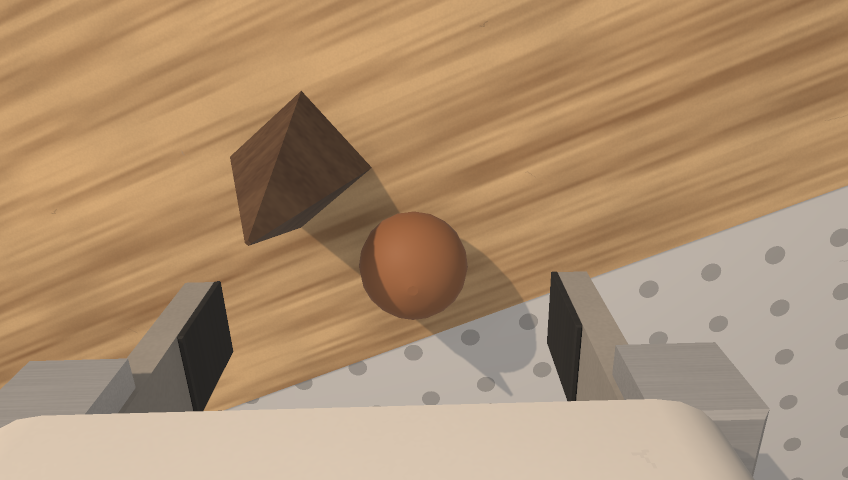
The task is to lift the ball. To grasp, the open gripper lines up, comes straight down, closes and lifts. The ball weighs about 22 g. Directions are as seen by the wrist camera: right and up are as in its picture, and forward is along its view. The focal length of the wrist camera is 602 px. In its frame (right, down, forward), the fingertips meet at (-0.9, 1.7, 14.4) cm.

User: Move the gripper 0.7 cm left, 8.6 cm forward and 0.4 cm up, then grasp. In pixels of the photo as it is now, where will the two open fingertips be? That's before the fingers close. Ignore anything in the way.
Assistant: (283, 277) and (484, 272)

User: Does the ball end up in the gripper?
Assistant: Yes
